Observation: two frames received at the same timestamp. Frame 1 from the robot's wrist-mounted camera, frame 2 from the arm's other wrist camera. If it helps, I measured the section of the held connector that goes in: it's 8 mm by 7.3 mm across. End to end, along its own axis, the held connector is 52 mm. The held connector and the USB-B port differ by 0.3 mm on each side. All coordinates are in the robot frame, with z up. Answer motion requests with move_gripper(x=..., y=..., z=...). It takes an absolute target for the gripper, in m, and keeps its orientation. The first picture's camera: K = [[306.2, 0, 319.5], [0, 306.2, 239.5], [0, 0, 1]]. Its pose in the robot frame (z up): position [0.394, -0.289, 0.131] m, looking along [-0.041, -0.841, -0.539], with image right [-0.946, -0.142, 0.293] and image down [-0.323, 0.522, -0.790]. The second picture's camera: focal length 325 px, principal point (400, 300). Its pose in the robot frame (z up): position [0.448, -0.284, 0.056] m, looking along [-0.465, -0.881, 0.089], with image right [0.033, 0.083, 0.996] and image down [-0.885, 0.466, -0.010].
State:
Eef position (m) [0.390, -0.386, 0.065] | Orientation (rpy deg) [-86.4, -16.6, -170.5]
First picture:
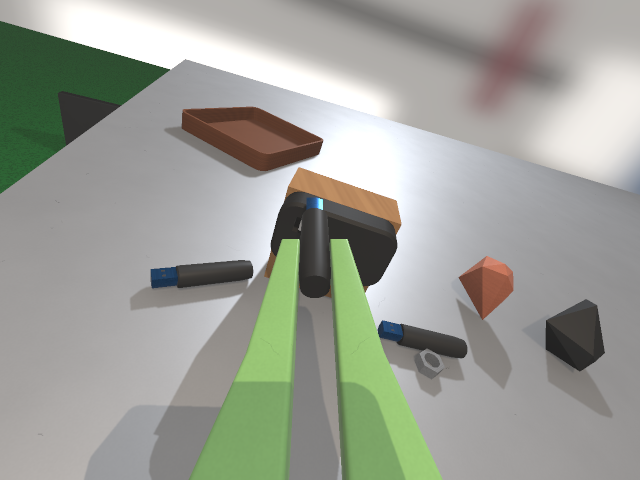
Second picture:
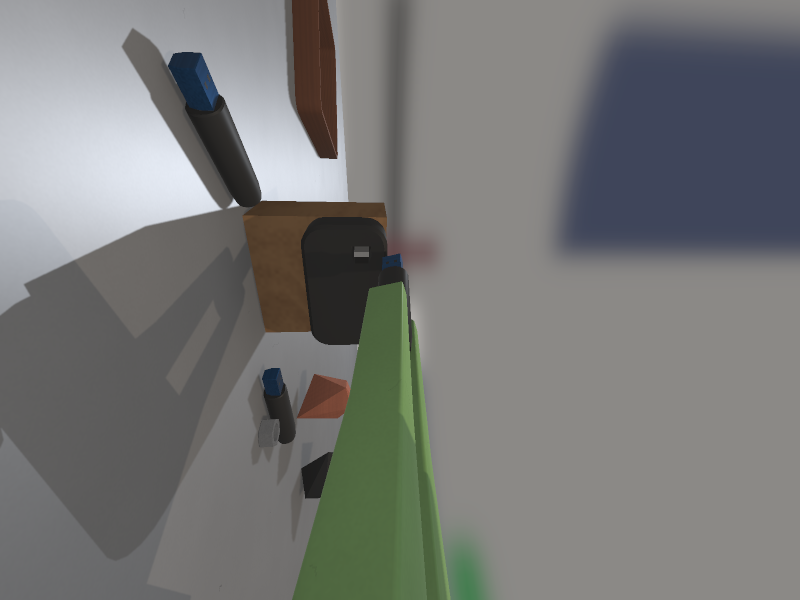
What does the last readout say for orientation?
[-86.4, -16.6, -170.5]
